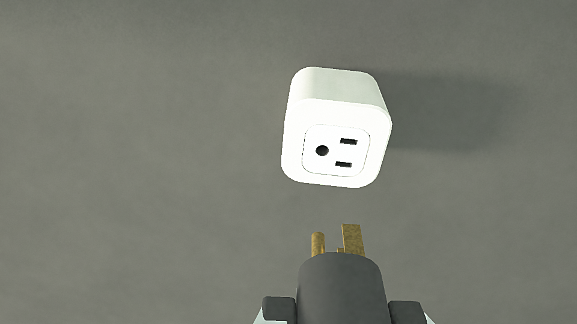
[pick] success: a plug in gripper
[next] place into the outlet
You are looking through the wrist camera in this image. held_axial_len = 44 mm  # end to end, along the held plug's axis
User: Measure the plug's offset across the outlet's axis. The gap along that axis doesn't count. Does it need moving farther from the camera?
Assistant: No.
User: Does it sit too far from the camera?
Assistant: Yes.
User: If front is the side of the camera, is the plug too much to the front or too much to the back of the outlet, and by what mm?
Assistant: Too much to the back, 8 mm.
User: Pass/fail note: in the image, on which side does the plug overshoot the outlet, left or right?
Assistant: Left
